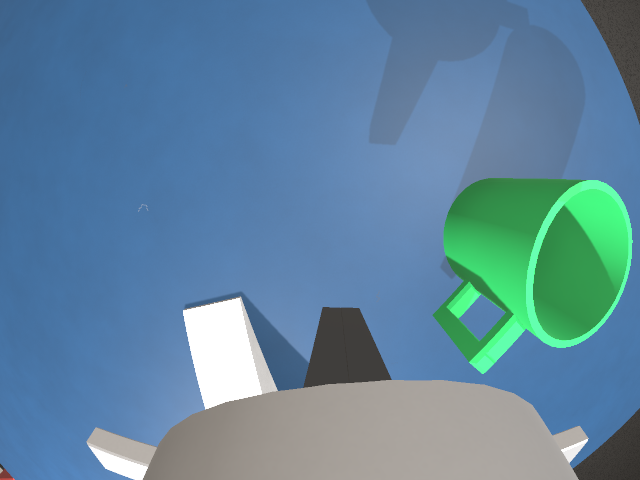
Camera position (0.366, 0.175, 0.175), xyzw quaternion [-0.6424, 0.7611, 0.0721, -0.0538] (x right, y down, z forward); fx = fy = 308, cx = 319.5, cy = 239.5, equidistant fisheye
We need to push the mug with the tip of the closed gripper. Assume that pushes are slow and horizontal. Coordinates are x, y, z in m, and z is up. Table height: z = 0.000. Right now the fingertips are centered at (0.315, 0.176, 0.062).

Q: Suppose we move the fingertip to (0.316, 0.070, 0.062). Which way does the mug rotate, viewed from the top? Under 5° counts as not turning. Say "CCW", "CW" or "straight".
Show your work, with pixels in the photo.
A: The push goes from (340, 314) to (558, 263).
In the photo, it goes mostly right.
The center of mass is at (518, 254). Projected to the push's height, it's at (547, 266).
The push's line passes through the center of mass.
Pushing right, through the center of mass, slides it with almost no turn.
Answer: straight

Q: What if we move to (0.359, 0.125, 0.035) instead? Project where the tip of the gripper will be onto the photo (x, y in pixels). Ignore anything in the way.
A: (430, 184)

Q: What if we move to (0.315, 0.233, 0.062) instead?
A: (207, 331)

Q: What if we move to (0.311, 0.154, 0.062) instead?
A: (395, 314)

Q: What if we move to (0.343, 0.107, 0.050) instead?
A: (481, 215)
